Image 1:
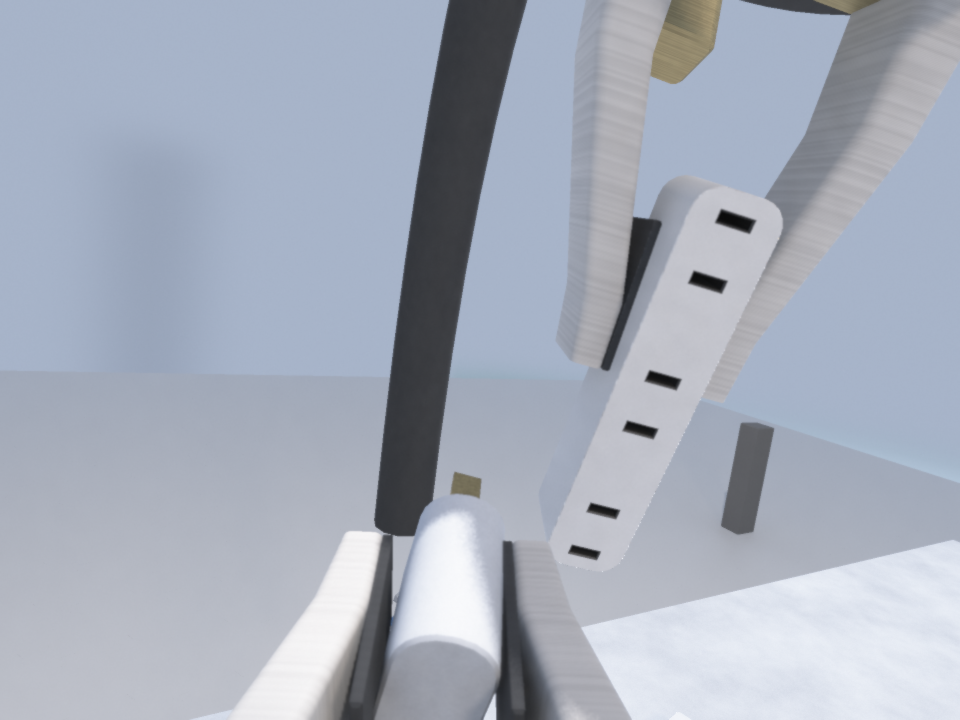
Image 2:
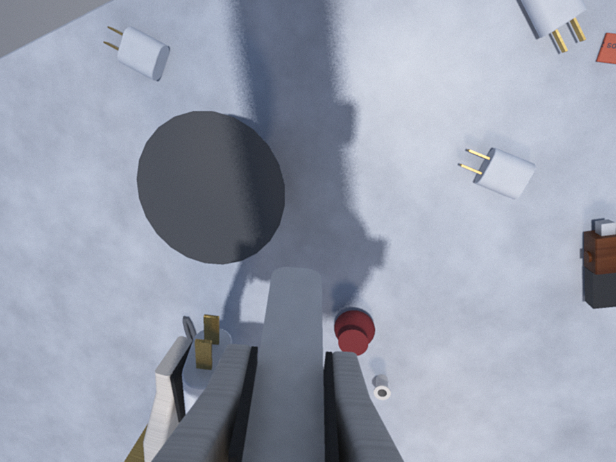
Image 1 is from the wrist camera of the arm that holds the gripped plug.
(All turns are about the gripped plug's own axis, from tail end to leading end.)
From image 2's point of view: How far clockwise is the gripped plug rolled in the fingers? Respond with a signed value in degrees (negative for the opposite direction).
-11.6

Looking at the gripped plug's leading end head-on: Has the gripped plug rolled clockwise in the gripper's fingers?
No

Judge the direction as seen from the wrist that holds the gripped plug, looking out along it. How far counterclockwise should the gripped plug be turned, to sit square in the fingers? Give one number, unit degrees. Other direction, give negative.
11.6
